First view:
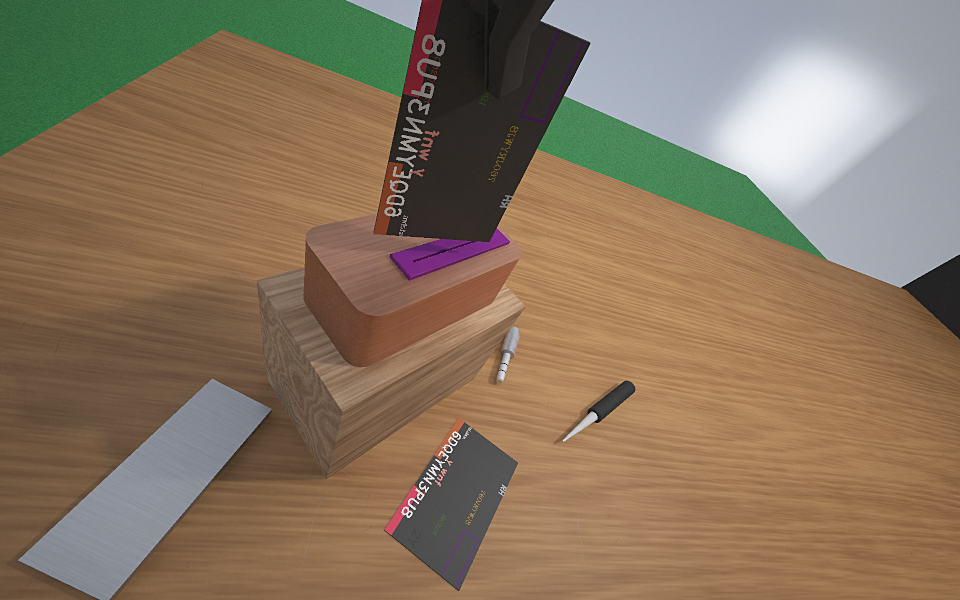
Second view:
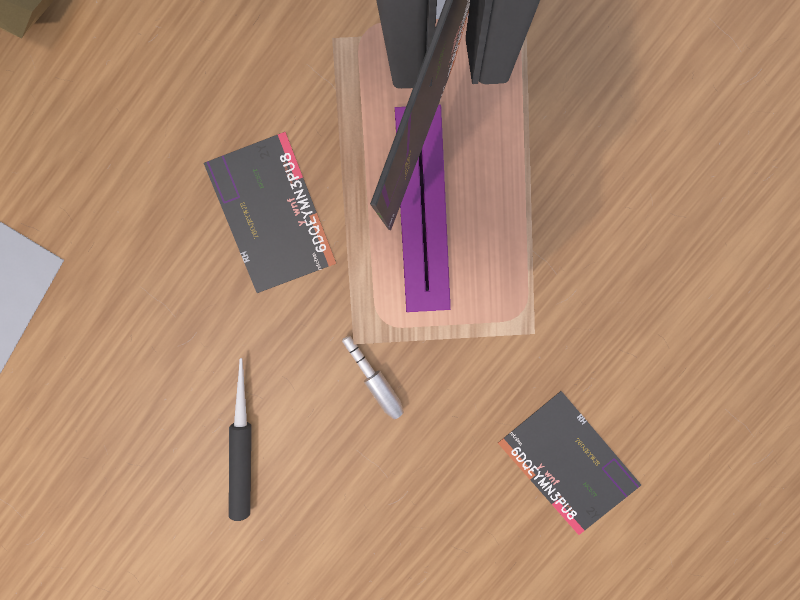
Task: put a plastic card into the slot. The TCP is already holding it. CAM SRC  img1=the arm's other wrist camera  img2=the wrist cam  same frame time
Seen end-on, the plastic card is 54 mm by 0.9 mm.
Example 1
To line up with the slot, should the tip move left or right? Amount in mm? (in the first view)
10.6 mm right
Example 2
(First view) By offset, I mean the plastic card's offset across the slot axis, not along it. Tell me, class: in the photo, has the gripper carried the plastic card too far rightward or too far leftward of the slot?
It has carried it too far leftward.
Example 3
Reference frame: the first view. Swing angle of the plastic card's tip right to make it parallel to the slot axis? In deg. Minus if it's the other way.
0
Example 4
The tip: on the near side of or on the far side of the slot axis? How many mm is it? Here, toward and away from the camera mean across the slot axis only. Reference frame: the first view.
14.9 mm to the near side
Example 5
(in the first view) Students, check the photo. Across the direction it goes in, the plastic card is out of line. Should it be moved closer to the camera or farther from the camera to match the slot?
Farther
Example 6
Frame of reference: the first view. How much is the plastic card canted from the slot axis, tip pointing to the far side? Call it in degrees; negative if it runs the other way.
0
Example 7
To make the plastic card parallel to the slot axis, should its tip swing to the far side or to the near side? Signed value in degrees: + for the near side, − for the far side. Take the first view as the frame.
0
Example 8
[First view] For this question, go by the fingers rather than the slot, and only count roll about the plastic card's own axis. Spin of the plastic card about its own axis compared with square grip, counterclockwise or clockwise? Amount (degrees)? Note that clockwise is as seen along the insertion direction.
24° clockwise
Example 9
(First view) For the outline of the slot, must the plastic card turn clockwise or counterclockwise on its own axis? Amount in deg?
24° counterclockwise
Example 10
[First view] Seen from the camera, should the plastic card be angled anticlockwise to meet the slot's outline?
Yes
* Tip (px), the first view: (435, 238)
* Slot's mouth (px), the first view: (457, 246)
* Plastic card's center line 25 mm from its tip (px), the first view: (452, 191)
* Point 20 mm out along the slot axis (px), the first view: (470, 214)
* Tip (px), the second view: (420, 147)
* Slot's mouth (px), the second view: (423, 210)
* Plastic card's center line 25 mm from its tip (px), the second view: (424, 127)
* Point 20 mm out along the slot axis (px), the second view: (426, 205)
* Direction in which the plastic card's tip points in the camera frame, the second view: [-0.01, -0.11, 0.99]
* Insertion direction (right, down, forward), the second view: [-0.01, -0.11, 0.99]
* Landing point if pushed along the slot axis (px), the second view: (419, 155)
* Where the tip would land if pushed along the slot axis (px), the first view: (428, 256)
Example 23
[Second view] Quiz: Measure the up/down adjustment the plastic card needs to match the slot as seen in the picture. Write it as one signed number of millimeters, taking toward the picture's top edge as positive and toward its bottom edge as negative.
-18.3 mm
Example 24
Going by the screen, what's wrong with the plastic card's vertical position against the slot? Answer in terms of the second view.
It's high
